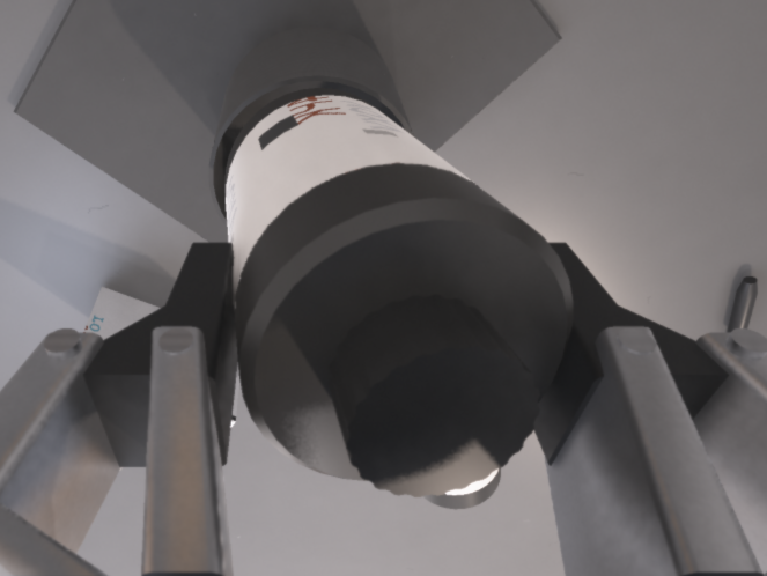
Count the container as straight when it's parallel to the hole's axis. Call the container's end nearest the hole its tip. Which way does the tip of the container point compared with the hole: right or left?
Left

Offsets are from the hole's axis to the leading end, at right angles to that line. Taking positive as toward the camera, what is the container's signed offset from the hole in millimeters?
+5 mm

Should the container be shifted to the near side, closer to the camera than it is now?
No

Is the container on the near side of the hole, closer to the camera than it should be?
Yes

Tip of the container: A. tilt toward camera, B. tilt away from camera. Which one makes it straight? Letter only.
A
